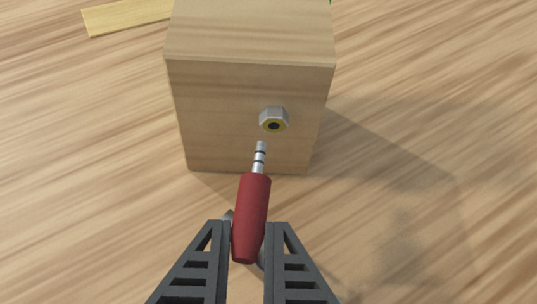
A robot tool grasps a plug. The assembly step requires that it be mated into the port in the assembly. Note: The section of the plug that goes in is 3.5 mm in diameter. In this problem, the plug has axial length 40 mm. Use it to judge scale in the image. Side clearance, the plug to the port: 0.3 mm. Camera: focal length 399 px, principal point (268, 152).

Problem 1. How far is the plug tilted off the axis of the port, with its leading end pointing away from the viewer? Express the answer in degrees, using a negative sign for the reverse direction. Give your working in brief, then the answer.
Leading end at (261, 141)
30 mm back along its center line: (248, 228)
If it were straight, that would be at (259, 226)
The difference has a component of 2.3 px away from the viewer
At about 1.36 px/mm, that's 2.3 / 1.36 = 1.7 mm
Its tail end leans asin(1.7 / 30) = 3° that way, so its leading end points toward the viewer
Answer: -3
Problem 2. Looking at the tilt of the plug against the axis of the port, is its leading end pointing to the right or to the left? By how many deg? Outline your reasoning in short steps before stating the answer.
Leading end at (261, 141)
30 mm back along its center line: (248, 228)
If it were straight, that would be at (259, 226)
The difference has a component of 11.6 px to the left
At about 3.44 px/mm, that's 11.6 / 3.44 = 3.4 mm
Its tail end leans asin(3.4 / 30) = 7° that way, so its leading end points to the right
Answer: right, 7°
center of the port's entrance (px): (273, 125)
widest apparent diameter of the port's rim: 12 px
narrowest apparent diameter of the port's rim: 7 px
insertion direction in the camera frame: [0.01, -0.83, 0.55]
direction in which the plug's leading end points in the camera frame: [0.12, -0.86, 0.50]
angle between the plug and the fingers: 7°
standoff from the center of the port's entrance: 6.5 mm
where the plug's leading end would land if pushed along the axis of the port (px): (262, 126)
